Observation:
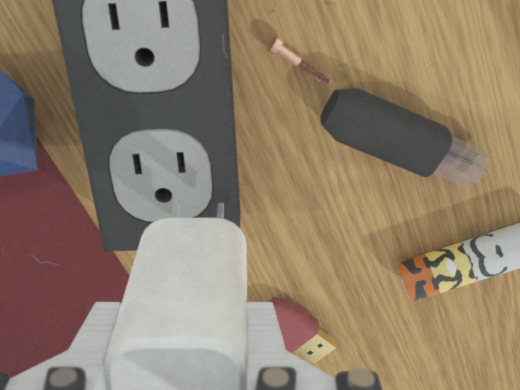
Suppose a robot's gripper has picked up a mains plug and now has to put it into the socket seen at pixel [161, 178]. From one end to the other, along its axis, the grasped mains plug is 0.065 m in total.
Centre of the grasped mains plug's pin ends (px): [199, 227]
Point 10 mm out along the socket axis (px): [156, 197]
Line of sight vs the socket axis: 32.3 deg
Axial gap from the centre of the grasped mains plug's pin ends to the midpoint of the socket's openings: 0.74 cm
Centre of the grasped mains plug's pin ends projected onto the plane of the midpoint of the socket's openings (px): [201, 212]
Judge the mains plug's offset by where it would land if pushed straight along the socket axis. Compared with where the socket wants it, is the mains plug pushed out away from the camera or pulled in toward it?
Pushed out
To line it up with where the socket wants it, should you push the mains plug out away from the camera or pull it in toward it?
Pull in
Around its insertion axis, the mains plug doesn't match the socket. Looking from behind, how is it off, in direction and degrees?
Clockwise by 2.7°
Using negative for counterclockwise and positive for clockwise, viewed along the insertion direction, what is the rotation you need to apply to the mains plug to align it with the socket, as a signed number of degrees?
-2.7°
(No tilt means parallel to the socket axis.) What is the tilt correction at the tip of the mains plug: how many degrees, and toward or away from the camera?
5.6° toward the camera
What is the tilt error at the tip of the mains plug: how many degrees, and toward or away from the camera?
5.6° away from the camera
